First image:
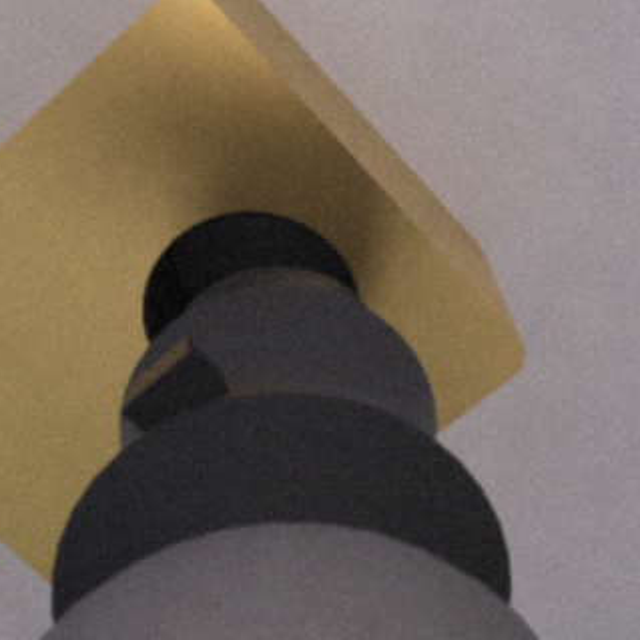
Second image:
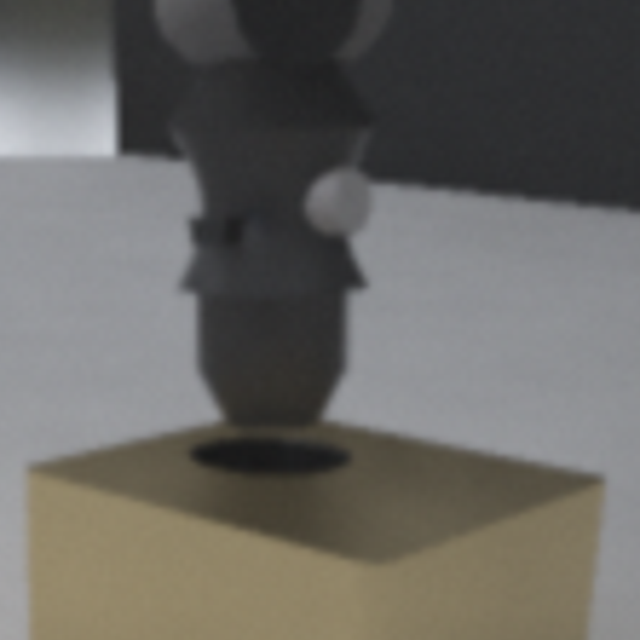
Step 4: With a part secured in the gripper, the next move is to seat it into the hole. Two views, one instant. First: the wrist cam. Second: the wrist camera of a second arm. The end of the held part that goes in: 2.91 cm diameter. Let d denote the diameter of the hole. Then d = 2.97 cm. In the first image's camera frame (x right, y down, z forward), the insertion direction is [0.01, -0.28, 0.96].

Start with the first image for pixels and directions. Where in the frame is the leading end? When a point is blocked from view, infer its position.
(276, 337)
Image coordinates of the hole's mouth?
(251, 315)
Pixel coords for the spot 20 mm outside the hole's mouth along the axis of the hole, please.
(241, 384)
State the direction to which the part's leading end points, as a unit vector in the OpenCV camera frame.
[-0.04, -0.25, 0.97]
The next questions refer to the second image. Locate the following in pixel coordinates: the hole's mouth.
(270, 454)
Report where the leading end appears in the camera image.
(272, 422)
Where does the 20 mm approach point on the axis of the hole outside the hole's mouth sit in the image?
(273, 350)
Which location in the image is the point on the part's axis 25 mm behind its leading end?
(272, 289)
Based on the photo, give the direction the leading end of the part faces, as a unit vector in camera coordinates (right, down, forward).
[0.02, 0.95, 0.30]
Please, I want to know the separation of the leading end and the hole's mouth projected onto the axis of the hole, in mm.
6 mm
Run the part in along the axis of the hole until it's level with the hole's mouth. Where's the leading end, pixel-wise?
(271, 450)
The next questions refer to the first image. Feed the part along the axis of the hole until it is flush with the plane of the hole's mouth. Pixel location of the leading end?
(278, 320)
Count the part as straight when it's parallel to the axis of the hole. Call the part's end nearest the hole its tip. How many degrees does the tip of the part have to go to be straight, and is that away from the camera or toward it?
2°, toward the camera
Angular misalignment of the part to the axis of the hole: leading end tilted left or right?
Left
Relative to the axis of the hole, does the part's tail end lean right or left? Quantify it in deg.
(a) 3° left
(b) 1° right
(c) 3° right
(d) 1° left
c
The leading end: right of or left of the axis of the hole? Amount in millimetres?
Right, 4 mm
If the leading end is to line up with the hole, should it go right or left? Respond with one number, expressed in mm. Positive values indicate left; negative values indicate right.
+4
